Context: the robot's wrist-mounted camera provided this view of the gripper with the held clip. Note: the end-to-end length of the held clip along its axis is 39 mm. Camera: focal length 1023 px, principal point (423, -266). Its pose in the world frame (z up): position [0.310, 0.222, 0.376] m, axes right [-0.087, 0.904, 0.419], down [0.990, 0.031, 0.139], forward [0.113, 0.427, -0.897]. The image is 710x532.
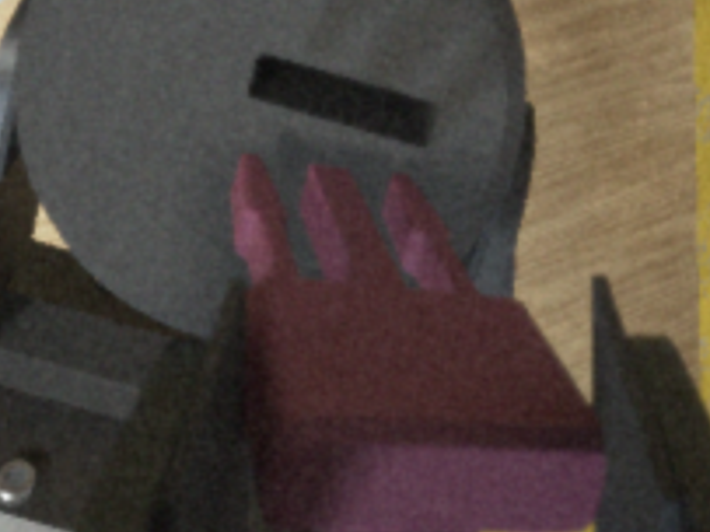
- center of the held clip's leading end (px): (322, 185)
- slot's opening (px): (343, 100)
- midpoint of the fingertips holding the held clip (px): (419, 423)
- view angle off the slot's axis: 20°
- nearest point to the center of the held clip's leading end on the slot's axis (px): (338, 127)
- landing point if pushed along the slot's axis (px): (328, 154)
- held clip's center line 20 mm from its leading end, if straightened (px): (301, 294)

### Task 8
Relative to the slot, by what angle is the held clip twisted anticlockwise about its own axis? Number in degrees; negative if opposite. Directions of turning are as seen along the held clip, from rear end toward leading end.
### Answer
+1

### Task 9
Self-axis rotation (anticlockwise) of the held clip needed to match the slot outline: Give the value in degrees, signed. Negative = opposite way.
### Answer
-1

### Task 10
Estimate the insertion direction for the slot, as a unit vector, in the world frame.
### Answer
[0.12, 0.41, -0.90]

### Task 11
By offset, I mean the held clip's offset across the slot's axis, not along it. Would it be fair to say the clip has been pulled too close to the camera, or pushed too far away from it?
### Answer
pushed

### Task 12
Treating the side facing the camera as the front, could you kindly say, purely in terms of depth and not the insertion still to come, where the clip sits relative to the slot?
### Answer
Behind it

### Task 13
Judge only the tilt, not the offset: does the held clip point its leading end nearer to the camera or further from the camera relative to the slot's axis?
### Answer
nearer

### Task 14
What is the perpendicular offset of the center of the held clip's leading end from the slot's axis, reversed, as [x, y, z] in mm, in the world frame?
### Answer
[-5.8, 1.3, -0.2]

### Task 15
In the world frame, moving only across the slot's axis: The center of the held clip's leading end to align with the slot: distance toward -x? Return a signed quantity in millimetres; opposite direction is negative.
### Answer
+5.8

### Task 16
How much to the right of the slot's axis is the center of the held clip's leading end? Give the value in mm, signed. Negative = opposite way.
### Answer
-0.5

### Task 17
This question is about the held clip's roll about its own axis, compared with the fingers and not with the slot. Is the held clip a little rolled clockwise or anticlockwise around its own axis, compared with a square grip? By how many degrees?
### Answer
clockwise, 16°

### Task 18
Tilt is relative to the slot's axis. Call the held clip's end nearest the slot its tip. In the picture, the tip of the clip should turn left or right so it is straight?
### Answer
right
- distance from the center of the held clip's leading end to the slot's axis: 5.9 mm
